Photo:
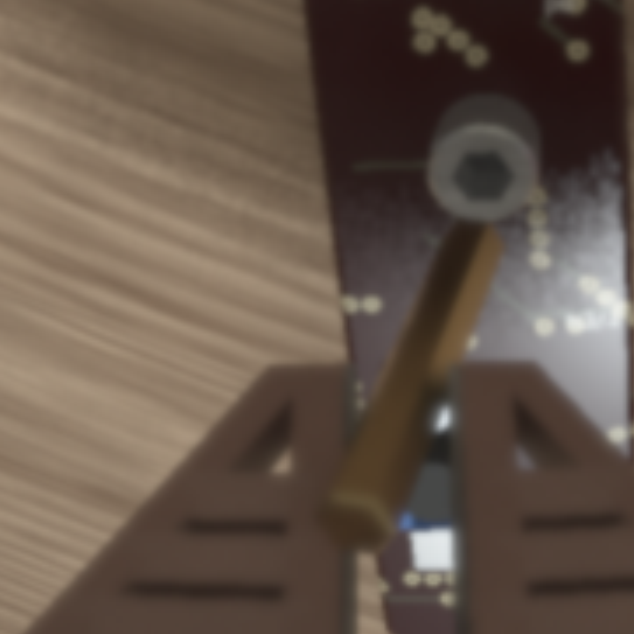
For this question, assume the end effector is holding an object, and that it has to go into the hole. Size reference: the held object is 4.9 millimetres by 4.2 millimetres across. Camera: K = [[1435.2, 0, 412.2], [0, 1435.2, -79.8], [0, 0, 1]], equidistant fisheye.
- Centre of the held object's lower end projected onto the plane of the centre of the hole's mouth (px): [482, 176]
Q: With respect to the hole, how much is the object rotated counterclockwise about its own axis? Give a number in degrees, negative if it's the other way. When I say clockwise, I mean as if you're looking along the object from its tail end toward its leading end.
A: -4.6
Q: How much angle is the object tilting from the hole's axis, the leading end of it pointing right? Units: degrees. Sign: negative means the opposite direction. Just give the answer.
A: 7.5
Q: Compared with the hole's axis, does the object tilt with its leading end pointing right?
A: Yes
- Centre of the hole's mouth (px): [482, 177]
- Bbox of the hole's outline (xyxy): [452, 151, 513, 202]
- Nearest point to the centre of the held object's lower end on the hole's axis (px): [474, 241]
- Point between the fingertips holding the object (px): [402, 382]
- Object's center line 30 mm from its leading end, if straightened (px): [438, 491]
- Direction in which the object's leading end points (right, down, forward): [0.23, -0.29, 0.93]
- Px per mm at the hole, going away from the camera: 10.8
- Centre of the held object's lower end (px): [473, 241]
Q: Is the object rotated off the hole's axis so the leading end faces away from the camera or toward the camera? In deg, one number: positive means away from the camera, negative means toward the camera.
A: -1.6
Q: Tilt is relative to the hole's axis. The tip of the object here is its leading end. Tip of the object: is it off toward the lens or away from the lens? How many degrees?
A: Toward the lens, 1.6°
